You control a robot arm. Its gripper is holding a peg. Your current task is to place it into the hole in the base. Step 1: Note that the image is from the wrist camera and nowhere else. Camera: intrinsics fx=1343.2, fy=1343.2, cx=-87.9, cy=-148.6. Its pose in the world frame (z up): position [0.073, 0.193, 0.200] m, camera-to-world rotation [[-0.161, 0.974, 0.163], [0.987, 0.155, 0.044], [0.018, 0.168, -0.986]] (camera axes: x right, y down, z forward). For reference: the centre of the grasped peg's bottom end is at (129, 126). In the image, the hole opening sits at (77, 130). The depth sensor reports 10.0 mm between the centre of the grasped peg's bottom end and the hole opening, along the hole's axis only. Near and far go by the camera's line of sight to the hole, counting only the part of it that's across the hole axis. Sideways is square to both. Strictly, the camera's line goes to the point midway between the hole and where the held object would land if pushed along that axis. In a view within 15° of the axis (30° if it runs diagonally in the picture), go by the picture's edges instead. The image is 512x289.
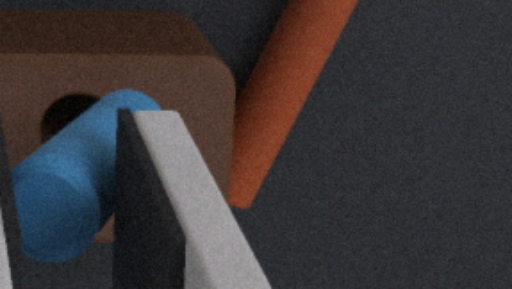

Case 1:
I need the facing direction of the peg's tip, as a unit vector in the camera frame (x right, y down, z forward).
[0.31, 0.03, 0.95]

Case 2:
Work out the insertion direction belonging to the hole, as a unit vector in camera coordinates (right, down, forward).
[-0.02, -0.17, 0.99]

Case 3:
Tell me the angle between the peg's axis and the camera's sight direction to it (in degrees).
13 degrees

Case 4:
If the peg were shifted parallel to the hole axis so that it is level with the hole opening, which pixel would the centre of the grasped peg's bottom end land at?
(117, 102)

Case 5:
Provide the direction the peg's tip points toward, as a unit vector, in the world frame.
[0.14, 0.35, -0.92]

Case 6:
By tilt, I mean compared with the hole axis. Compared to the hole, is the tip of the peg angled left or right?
Right.

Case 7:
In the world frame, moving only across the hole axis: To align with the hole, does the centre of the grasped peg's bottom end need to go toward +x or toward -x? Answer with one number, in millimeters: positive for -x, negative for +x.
-5.3

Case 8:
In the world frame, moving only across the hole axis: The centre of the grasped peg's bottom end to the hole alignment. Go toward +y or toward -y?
-y

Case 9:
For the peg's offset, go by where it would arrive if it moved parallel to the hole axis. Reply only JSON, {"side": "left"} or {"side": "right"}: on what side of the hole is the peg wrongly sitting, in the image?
{"side": "right"}

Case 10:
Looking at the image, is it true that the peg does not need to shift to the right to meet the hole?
Yes

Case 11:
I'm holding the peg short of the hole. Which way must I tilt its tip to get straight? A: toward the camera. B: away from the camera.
A

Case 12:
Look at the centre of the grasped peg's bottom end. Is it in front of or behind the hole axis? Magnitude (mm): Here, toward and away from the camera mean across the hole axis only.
in front, 1.7 mm

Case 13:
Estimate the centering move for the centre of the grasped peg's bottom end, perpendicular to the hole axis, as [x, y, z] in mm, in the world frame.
[5.3, -5.2, 0.0]
